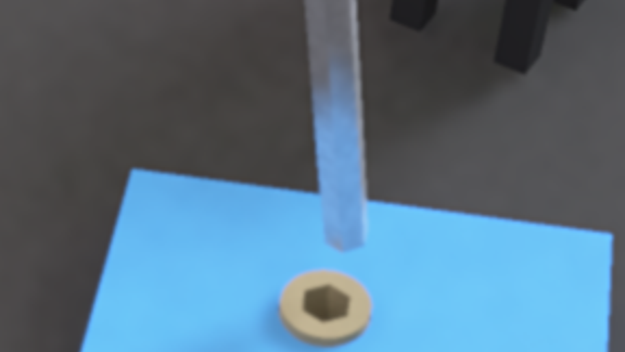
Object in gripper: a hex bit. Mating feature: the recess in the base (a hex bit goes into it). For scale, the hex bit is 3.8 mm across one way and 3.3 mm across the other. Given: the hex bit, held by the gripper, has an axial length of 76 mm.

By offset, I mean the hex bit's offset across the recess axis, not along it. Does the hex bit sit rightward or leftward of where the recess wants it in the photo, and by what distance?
Rightward, 1.0 mm
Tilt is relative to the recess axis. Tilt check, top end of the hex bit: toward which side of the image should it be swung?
Right
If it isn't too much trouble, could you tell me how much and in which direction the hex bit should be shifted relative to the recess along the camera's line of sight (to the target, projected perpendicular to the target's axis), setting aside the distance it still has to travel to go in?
3.2 mm toward the camera
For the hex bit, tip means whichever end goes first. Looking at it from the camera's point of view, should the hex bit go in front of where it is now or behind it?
front
